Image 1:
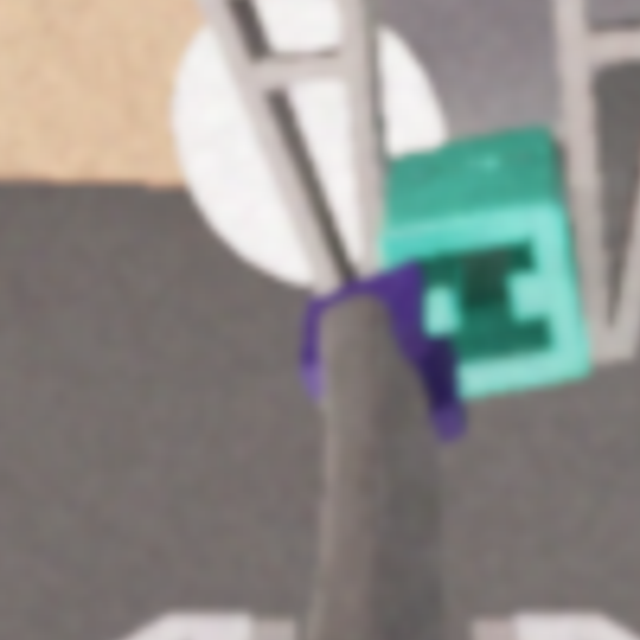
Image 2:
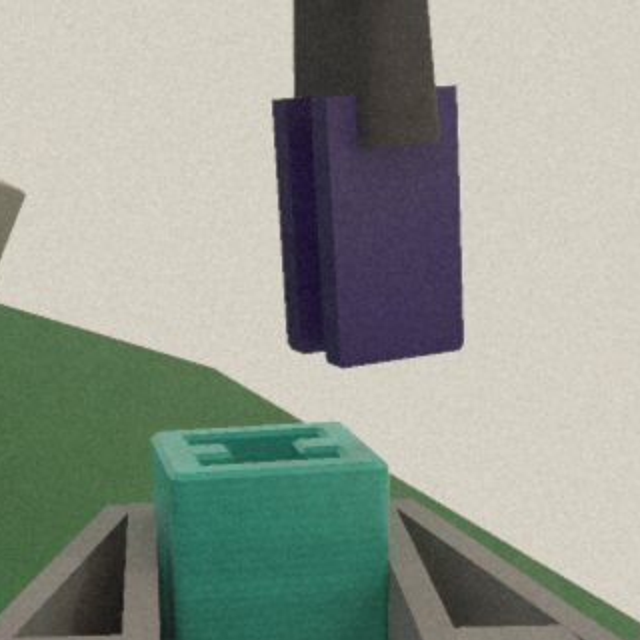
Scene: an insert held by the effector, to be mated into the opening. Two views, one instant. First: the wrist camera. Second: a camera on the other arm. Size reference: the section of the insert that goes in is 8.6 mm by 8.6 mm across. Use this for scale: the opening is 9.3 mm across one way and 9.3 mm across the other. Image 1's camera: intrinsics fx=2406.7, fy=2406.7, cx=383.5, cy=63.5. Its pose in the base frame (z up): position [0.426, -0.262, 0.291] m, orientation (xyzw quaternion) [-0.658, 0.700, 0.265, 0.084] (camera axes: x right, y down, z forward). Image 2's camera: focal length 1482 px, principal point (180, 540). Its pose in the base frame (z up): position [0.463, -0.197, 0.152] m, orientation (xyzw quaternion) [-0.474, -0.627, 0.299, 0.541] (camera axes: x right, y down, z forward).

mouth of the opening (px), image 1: (484, 305)
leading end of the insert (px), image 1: (384, 327)
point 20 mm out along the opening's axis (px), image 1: (482, 403)
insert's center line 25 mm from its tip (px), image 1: (384, 448)
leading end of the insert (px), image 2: (373, 350)
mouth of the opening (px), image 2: (263, 445)
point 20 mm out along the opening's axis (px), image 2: (256, 139)
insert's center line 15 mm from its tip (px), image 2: (362, 113)
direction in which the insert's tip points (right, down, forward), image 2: [0.09, 0.95, 0.30]
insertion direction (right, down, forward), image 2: [0.04, 0.96, 0.27]
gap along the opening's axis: 0.0064 m
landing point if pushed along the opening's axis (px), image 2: (373, 444)
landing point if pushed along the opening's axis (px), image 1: (388, 299)

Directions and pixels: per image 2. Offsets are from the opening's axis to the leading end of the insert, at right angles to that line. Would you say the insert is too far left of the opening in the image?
No

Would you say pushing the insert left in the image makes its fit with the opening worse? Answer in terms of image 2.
No

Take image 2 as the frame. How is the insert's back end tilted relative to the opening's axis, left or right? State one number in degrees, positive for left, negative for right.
3

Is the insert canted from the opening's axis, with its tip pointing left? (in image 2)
no

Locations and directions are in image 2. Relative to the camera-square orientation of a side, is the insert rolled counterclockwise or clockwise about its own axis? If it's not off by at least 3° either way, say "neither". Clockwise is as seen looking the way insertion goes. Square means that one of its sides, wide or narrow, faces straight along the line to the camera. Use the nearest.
counterclockwise

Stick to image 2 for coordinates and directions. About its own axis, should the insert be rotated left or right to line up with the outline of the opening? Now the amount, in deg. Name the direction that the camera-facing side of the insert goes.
12° left

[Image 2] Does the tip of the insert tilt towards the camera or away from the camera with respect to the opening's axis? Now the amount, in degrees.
2° away
